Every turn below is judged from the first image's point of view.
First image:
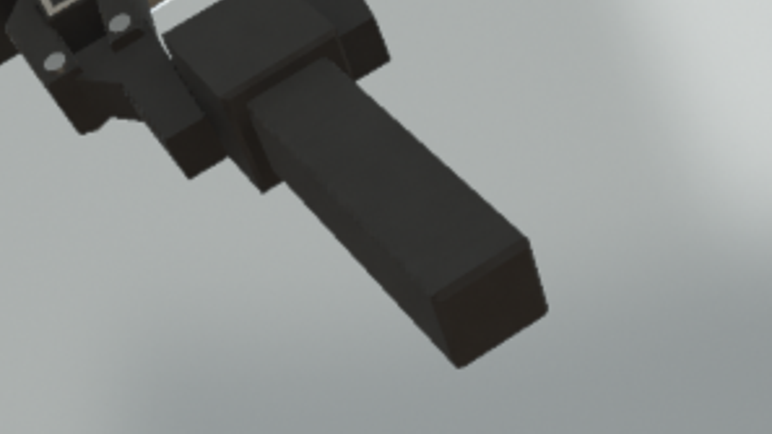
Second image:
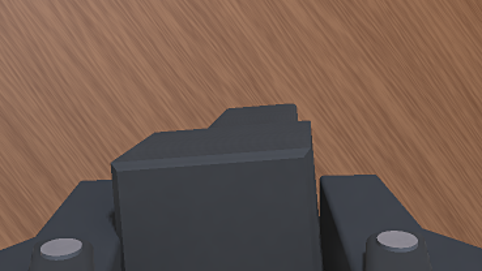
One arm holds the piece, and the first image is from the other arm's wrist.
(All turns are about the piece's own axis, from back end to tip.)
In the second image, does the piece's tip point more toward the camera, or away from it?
Away

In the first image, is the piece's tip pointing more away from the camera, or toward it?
Toward

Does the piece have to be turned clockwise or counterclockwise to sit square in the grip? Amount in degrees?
4 degrees counterclockwise

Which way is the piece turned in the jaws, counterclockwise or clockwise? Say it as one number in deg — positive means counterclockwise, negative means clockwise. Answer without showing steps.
-4
